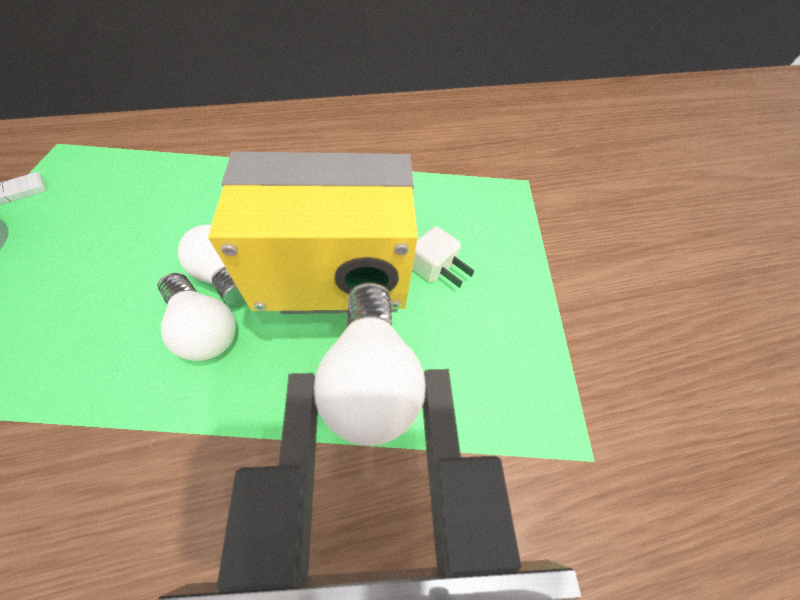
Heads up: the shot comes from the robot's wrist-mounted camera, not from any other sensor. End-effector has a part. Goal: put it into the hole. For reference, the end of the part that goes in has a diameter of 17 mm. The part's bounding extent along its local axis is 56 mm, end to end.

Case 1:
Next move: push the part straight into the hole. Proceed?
No. Tilt the part's back end 7° further from the camera, pivoting on its leading end. Move the part 1.0 mm to the left. Then push it straight in.
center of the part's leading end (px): [369, 296]
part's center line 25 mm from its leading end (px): [370, 350]
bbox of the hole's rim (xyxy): [344, 266, 389, 292]
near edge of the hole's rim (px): [366, 266]
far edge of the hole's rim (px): [367, 292]
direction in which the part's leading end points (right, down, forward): [-0.04, -0.79, 0.62]
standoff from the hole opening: 7.7 mm
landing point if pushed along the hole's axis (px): [369, 280]
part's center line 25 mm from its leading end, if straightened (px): [370, 354]
